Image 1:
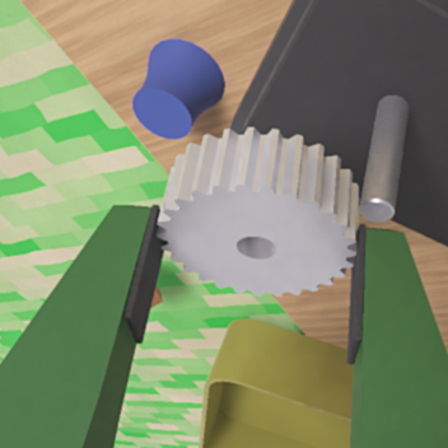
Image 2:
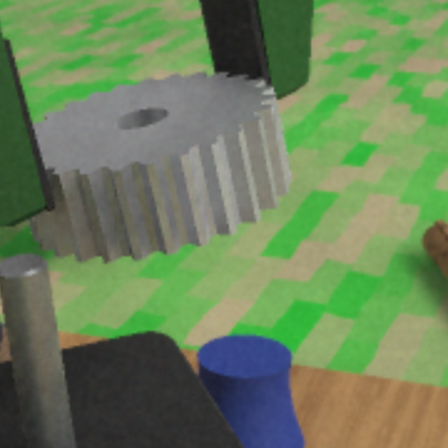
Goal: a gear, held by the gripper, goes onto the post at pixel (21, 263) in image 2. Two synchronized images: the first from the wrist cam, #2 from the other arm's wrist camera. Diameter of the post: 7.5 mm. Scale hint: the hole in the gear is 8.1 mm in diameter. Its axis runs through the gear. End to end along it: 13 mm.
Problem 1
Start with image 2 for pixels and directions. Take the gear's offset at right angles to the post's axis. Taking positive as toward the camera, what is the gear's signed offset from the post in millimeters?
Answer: -10.5 mm

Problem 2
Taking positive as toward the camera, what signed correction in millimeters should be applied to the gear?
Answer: +10.5 mm

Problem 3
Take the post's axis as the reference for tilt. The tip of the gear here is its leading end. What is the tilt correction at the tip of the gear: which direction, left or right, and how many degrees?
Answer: Left, 7.0°

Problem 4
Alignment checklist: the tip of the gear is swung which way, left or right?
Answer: right

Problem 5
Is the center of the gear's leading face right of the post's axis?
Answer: yes
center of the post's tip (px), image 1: [376, 212]
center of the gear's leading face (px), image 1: [264, 194]
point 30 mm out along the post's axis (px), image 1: [356, 335]
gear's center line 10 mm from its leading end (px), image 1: [258, 234]
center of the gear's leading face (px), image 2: [160, 200]
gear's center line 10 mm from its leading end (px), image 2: [146, 139]
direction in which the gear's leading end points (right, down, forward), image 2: [0.20, 0.81, 0.55]
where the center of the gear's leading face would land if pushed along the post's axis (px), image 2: [162, 216]
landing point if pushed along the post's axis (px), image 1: [267, 185]
